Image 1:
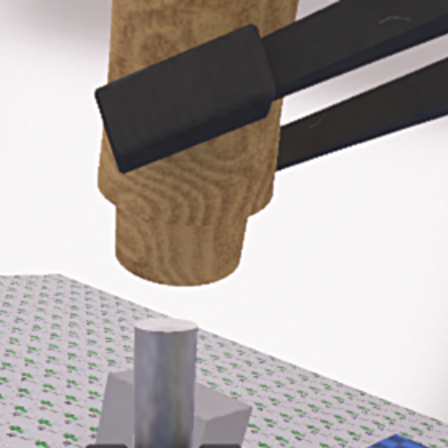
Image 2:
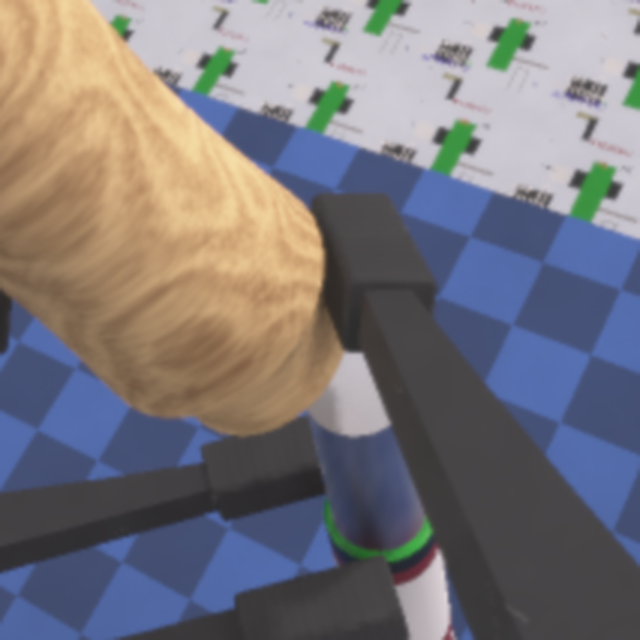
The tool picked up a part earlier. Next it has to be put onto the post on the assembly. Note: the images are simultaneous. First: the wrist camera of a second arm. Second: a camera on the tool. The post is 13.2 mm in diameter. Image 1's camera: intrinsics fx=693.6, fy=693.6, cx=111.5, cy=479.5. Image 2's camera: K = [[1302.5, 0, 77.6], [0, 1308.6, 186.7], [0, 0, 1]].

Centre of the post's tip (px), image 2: (356, 391)
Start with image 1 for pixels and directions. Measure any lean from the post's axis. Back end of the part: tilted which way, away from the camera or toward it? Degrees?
Toward the camera, 22°
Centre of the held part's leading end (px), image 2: (261, 345)
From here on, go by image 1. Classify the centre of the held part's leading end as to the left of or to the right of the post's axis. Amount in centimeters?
0.2 cm right
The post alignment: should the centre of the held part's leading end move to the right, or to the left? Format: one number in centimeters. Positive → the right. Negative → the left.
-0.2
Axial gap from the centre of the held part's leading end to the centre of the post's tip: 1.5 cm
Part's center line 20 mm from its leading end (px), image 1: (189, 140)
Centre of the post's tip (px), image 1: (166, 324)
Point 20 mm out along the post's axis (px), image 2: (336, 291)
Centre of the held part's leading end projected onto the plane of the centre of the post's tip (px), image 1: (174, 335)
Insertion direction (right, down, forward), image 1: [0.00, 0.91, 0.42]
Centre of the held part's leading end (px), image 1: (177, 254)
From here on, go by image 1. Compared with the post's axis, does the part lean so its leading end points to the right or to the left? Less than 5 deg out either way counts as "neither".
neither
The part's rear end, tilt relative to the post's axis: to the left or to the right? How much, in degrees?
4 deg right
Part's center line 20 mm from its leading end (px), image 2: (169, 264)
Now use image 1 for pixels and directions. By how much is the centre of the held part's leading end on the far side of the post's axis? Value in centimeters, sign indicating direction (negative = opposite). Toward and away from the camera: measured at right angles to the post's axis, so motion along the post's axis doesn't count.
-1.0
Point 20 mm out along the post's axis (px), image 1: (168, 221)
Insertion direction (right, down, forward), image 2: [0.26, 0.69, 0.68]
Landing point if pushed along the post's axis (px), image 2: (280, 417)
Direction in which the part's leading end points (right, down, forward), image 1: [-0.03, 0.69, 0.73]
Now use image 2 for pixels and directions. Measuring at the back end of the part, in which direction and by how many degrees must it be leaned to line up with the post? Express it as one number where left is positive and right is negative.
-22°
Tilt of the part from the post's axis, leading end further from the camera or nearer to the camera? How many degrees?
4 deg further
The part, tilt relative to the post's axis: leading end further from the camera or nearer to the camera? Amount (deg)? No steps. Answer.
4 deg further
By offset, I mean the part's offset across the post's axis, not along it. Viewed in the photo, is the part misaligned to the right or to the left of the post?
Left
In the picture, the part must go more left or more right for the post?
More right
